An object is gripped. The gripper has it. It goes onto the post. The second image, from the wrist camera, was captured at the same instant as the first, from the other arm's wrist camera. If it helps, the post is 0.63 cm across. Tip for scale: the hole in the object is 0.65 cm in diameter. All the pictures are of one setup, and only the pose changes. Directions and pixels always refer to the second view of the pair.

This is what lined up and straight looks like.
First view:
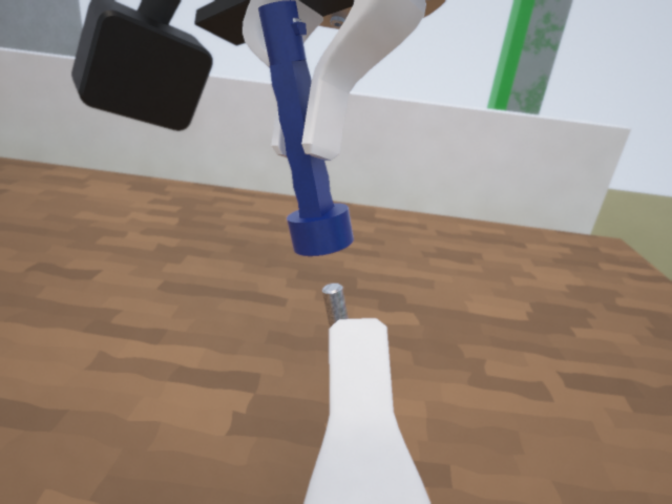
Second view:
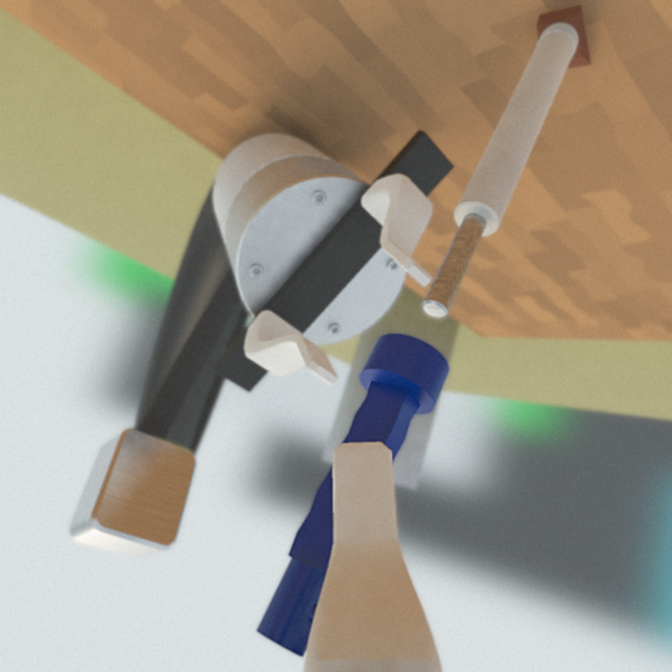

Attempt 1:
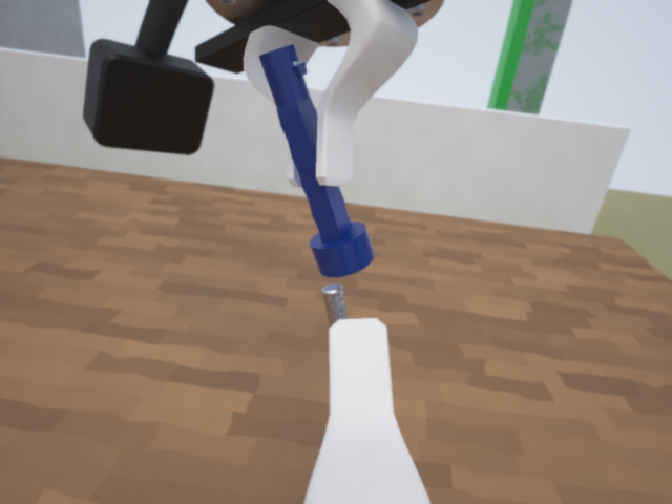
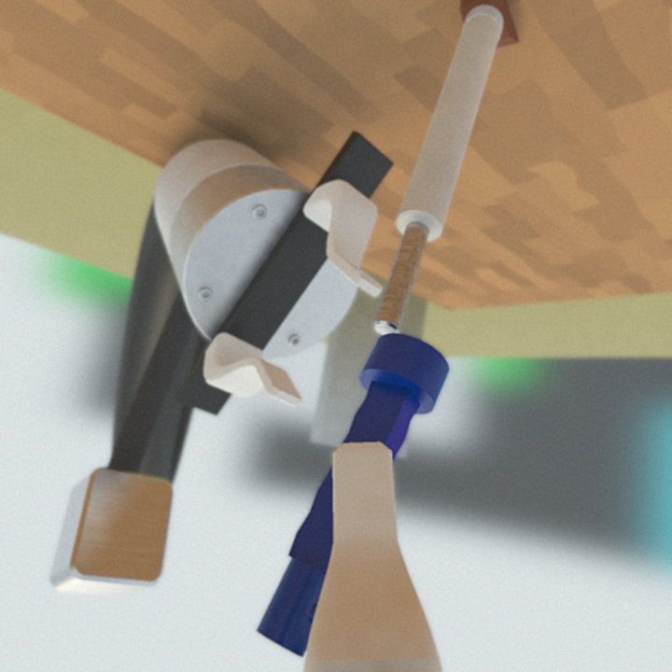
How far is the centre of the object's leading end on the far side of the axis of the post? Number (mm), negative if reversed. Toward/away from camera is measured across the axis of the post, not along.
-1
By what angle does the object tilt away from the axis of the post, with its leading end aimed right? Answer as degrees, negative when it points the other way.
8
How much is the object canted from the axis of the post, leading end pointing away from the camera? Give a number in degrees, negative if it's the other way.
2
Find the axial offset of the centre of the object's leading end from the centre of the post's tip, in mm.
5 mm

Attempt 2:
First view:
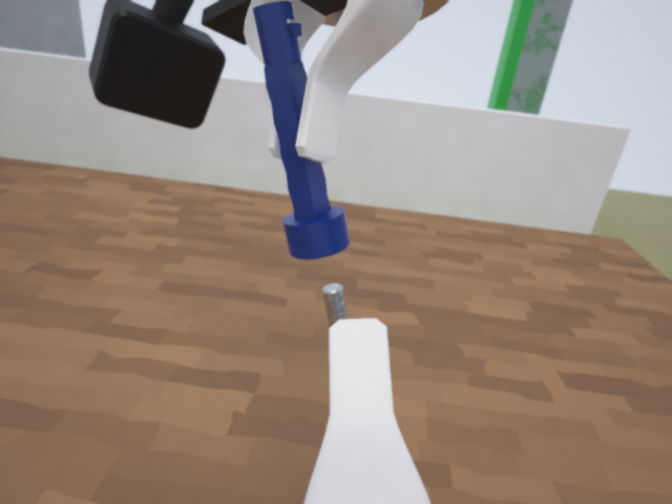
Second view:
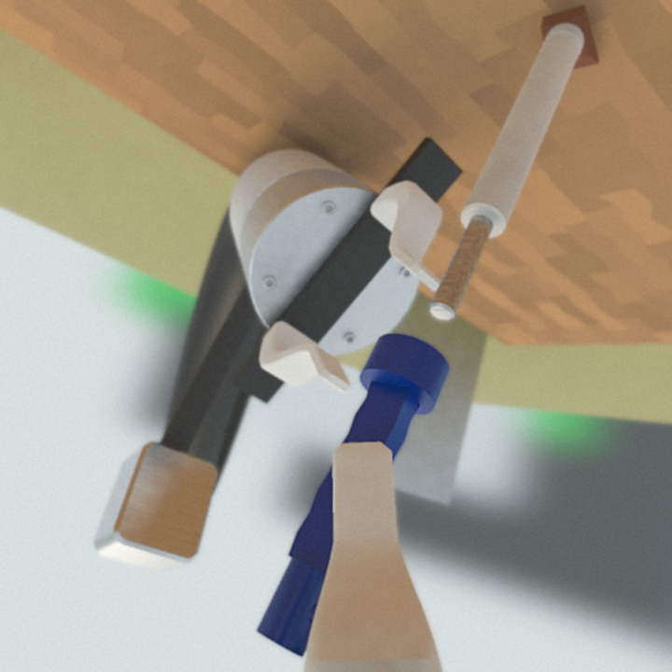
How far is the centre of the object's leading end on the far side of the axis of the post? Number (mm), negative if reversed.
0
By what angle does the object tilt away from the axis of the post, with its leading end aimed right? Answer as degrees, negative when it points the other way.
0
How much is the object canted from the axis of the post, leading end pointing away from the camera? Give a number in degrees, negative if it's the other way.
0
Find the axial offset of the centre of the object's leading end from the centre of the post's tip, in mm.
13 mm
